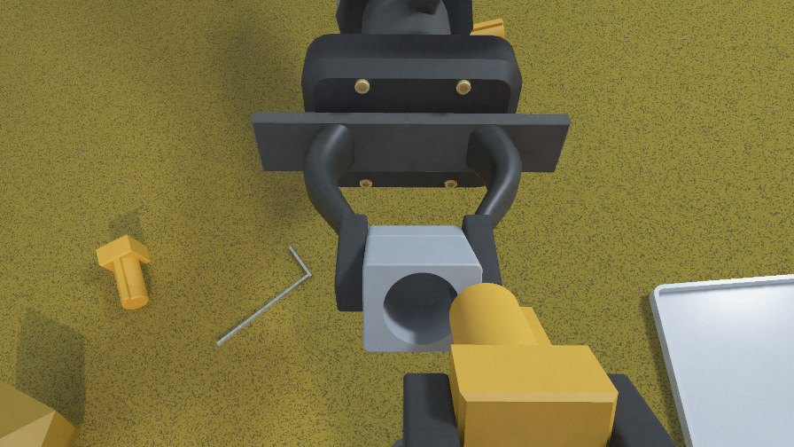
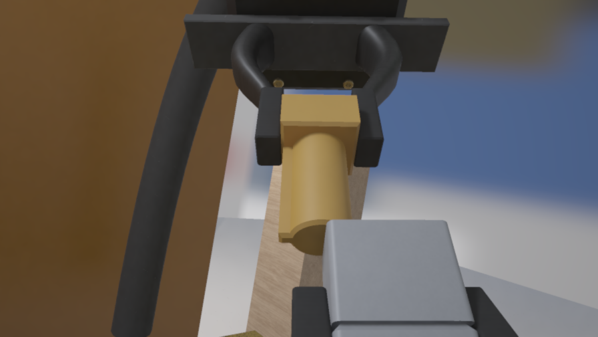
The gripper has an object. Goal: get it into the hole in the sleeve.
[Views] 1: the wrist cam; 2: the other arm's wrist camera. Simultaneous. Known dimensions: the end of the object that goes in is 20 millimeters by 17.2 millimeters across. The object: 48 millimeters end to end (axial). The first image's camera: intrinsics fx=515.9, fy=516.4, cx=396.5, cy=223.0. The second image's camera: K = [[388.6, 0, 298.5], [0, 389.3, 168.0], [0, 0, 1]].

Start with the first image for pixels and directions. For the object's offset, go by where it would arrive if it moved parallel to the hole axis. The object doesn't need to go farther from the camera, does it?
No, it doesn't.

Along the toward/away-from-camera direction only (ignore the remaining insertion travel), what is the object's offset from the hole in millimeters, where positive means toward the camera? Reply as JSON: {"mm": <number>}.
{"mm": -5.2}

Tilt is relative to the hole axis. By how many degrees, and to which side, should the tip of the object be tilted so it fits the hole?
2° to the left

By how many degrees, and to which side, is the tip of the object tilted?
2° to the right

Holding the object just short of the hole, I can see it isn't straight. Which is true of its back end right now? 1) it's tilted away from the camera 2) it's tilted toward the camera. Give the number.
1

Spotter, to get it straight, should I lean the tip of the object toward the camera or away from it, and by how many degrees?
Away from the camera, 3°

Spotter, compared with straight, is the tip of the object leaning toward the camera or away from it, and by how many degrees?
Toward the camera, 3°

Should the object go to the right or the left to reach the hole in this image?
The left

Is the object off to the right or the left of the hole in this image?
The right

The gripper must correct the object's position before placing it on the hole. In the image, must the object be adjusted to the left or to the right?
To the left
